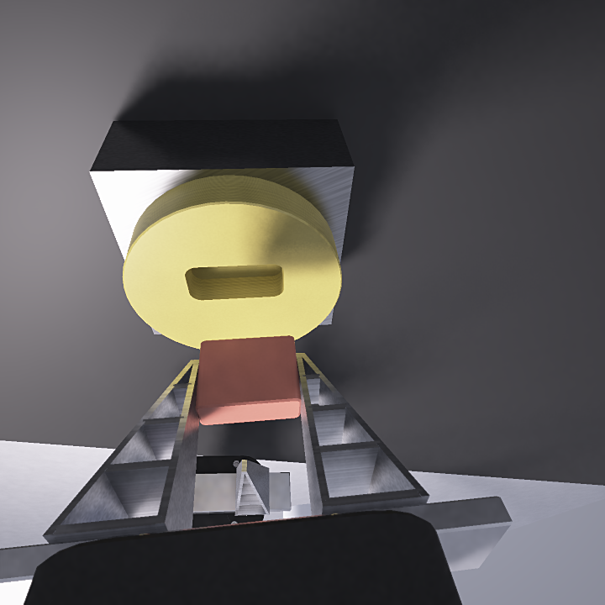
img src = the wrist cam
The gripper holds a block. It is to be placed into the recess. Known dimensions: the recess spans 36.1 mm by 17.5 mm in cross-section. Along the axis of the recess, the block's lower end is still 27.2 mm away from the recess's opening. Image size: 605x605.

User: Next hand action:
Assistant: Move the block 4.3 mm to the left and 3.8 mm nearer to the camera. Then push it straight in.
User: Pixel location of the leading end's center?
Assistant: (248, 347)
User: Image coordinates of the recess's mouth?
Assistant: (236, 282)
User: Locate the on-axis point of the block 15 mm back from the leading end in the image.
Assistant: (249, 386)
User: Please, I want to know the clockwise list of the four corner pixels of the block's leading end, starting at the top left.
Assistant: (201, 340), (292, 335), (291, 354), (206, 359)
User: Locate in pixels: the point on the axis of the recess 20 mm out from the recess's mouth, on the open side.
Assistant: (235, 324)
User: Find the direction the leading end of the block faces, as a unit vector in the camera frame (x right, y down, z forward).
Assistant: [-0.10, -0.75, 0.66]
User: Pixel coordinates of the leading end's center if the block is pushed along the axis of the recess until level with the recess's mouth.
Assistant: (247, 289)
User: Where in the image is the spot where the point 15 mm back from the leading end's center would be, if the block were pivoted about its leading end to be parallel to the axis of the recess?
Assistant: (249, 386)
